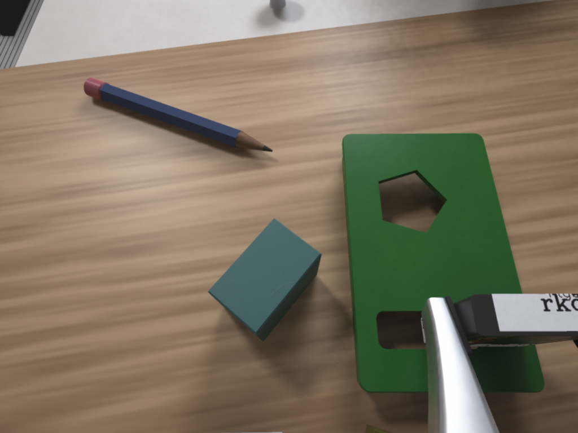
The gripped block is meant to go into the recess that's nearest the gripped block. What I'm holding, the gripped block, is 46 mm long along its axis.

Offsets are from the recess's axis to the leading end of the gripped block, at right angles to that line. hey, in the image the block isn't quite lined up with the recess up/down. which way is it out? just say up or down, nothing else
down
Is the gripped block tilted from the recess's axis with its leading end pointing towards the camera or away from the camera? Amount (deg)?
0.0 deg
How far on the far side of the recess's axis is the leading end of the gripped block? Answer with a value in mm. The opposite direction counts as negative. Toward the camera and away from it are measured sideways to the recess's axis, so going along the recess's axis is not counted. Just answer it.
+16
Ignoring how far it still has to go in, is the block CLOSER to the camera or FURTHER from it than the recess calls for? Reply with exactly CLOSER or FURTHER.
FURTHER
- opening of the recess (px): (429, 329)
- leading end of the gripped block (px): (470, 330)
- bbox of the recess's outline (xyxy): [375, 310, 485, 349]
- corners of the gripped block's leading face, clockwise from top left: (420, 316), (516, 315), (523, 346), (424, 346)
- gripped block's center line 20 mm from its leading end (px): (496, 325)
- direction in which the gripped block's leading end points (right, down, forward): [0.01, 0.39, 0.92]
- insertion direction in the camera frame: [0.01, 0.39, 0.92]
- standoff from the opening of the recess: 0 mm
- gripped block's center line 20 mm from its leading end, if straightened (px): (496, 324)
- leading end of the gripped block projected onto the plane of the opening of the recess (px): (470, 331)
